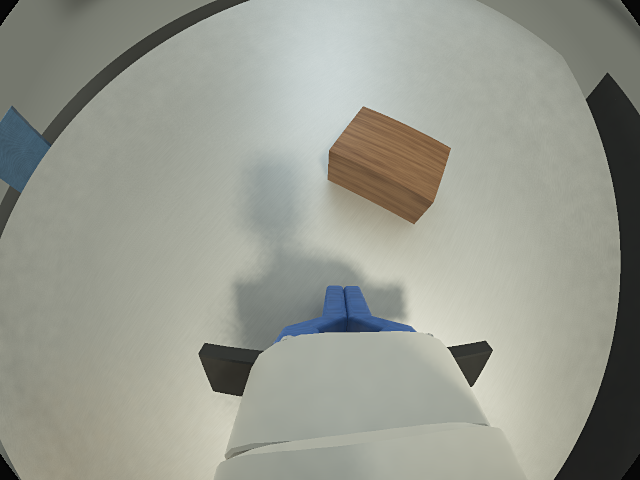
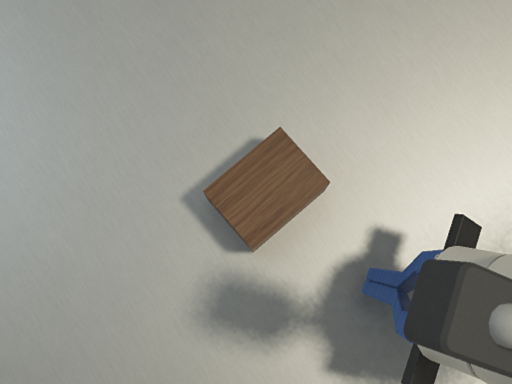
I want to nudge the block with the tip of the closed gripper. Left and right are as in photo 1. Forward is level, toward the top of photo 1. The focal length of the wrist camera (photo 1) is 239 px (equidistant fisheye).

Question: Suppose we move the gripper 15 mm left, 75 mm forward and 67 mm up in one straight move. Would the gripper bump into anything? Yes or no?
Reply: No

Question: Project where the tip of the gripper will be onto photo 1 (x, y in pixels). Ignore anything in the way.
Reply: [306, 52]
